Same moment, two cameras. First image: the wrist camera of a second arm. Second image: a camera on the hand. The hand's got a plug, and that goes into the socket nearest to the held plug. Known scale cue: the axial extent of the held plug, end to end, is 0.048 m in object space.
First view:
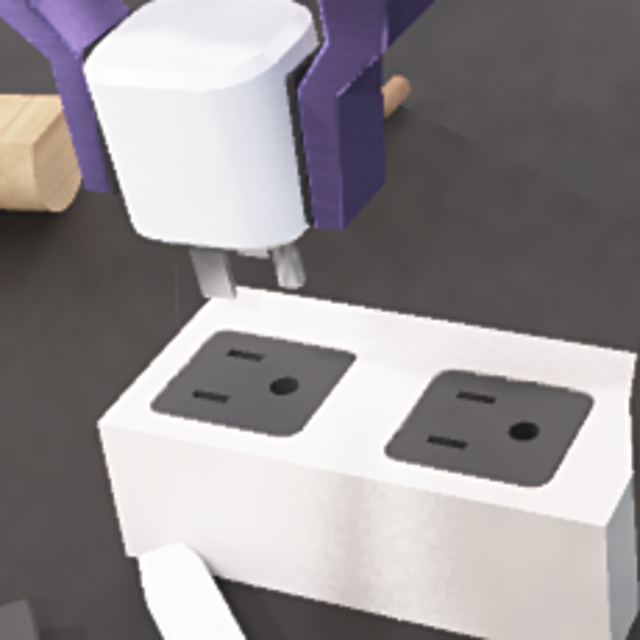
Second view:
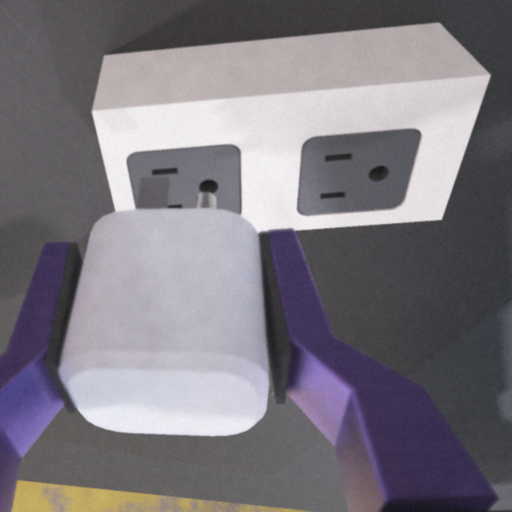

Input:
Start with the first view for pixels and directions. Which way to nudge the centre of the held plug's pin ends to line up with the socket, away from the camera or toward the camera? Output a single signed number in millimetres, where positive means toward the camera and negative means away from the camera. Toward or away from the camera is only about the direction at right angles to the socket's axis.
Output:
+8.6
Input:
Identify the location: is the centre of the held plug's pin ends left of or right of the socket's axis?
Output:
Right
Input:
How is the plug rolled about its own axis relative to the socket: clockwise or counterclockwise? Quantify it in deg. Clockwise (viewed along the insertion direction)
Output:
Clockwise, 1 deg
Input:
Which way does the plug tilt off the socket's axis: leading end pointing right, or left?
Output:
Right
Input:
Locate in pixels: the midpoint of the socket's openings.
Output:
(254, 380)
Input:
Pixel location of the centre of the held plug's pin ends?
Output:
(264, 278)
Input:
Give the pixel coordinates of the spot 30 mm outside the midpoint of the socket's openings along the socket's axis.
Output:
(230, 232)
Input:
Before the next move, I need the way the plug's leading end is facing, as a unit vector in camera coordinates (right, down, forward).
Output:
[0.17, 0.83, 0.53]
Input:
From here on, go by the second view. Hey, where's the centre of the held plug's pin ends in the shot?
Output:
(180, 198)
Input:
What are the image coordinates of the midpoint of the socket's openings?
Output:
(186, 188)
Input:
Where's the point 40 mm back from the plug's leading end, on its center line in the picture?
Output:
(168, 358)
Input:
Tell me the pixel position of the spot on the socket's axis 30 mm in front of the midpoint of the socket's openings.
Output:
(189, 275)
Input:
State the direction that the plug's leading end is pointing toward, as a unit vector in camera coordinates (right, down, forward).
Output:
[0.07, -0.71, 0.70]
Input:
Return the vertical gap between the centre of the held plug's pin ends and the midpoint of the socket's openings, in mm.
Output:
14.8 mm
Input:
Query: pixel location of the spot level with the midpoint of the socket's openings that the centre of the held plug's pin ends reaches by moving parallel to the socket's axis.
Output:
(179, 160)
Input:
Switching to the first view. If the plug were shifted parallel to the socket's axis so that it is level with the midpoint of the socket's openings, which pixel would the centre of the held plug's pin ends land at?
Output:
(275, 348)
